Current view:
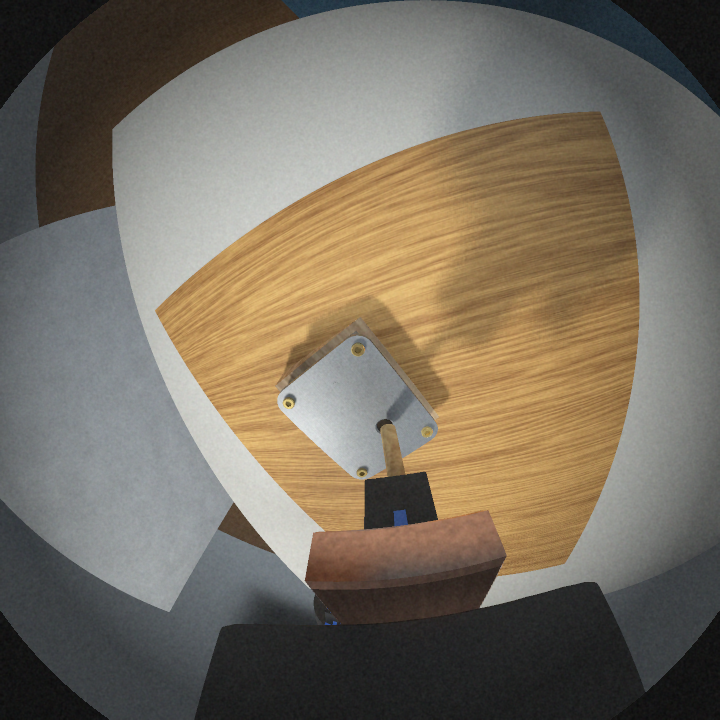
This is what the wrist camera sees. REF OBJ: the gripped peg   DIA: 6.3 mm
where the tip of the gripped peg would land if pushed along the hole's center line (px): [386, 424]
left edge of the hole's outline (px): [376, 428]
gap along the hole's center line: 4 mm
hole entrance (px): [385, 426]
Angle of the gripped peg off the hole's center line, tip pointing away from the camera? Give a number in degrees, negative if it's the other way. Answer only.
-10
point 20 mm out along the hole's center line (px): [390, 456]
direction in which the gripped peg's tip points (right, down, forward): [-0.05, -0.48, 0.88]
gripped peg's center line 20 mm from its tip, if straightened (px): [394, 460]
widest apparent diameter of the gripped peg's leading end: 15 px
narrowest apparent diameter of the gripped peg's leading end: 11 px
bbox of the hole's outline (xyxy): [376, 419, 393, 433]
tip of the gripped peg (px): [387, 429]
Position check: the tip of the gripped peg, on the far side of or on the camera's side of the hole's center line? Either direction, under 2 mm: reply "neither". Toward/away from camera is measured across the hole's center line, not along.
neither
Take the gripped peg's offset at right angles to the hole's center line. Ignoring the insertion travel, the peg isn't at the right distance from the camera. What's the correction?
Move it farther from the camera.
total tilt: 10°
